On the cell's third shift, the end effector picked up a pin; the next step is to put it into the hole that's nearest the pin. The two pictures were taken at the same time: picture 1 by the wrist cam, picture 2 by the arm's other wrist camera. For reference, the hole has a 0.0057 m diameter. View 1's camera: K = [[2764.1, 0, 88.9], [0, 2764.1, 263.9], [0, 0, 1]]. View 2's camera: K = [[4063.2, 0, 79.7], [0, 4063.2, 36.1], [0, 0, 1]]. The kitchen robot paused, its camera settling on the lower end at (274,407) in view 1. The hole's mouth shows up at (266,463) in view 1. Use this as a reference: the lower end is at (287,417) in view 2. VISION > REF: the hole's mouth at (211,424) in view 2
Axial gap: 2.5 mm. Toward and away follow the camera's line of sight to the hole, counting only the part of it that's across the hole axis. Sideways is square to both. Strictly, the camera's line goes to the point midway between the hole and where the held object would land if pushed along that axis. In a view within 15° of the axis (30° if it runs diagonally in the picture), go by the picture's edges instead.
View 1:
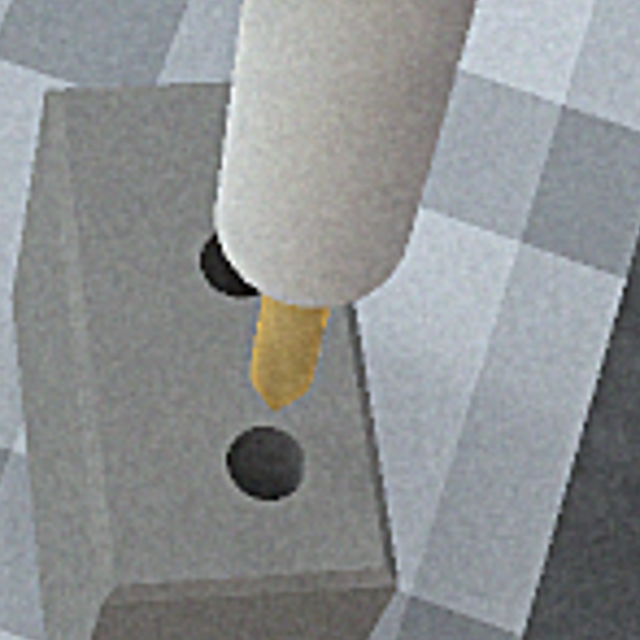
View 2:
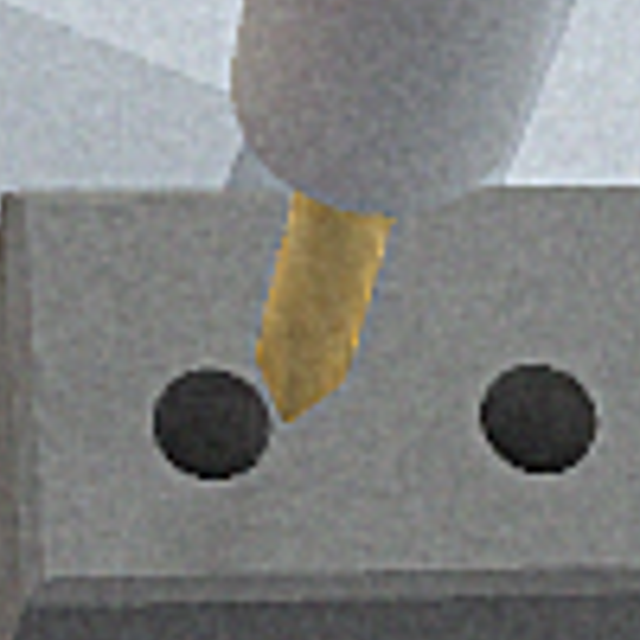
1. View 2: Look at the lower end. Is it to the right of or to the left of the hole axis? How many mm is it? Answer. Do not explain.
3 mm right
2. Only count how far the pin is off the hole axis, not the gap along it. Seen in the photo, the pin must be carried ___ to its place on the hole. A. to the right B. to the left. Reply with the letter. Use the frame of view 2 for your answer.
B
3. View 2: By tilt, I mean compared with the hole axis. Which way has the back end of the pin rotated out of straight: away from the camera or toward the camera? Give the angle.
Away from the camera, 4°
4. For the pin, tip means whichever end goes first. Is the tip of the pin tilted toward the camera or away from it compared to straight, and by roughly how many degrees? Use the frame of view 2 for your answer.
Toward the camera, 4°
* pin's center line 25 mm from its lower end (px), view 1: (304,260)
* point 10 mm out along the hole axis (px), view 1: (288,408)
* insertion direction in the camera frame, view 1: [-0.09, 0.44, 0.89]
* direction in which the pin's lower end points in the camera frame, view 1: [-0.02, 0.42, 0.91]
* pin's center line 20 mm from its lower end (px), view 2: (340,217)
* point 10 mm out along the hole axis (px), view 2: (239,346)
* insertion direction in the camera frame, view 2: [-0.09, 0.44, 0.89]
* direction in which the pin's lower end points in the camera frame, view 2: [-0.07, 0.51, 0.86]
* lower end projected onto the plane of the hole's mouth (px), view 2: (279,435)
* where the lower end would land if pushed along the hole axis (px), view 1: (268,421)
